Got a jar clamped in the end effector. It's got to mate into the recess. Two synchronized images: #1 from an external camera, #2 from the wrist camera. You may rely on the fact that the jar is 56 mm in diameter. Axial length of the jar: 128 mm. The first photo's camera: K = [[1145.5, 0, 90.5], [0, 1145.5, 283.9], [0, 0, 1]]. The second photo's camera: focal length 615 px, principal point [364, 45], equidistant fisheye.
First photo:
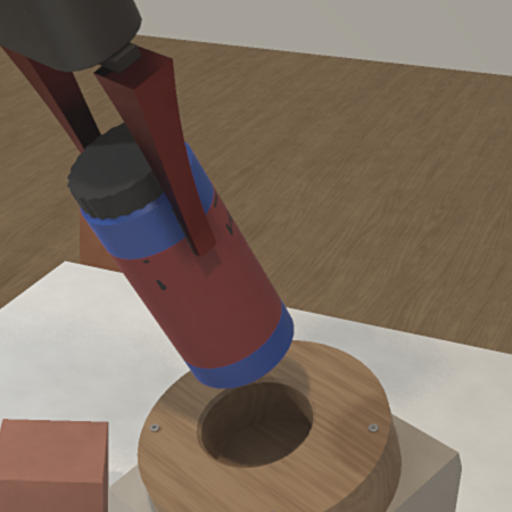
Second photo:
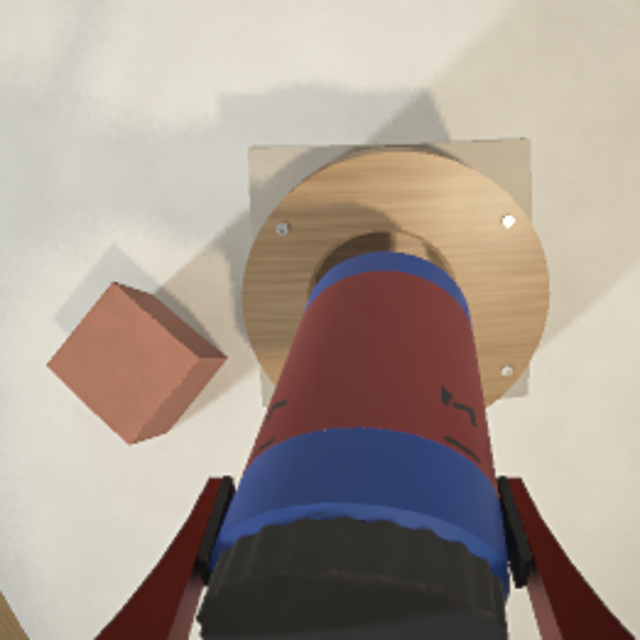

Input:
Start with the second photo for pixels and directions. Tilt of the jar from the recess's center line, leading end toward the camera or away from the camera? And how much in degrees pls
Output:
9° toward
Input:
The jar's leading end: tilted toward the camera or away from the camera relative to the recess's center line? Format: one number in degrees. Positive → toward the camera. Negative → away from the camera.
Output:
9
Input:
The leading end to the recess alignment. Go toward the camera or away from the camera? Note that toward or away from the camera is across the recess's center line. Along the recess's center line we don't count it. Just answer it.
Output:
Away
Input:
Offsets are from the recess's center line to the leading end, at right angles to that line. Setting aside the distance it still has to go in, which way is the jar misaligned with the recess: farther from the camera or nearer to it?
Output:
Nearer
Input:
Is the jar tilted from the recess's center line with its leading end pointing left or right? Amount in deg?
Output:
5° right
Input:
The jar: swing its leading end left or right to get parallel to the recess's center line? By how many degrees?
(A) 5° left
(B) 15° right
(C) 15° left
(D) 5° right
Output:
A
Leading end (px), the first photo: [242, 346]
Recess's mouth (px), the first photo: [255, 420]
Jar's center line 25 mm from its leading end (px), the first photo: [221, 313]
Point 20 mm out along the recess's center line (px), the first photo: [246, 394]
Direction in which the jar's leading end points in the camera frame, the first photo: [0.49, 0.67, 0.55]
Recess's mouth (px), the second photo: [383, 300]
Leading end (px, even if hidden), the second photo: [387, 322]
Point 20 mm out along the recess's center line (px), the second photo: [384, 315]
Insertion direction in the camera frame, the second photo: [0.00, 0.10, 0.99]
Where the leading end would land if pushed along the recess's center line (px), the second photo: [383, 284]
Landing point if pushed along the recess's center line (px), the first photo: [265, 413]
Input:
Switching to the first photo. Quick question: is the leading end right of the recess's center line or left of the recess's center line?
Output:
Right
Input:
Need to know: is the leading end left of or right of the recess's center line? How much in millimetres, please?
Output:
6.3 mm right
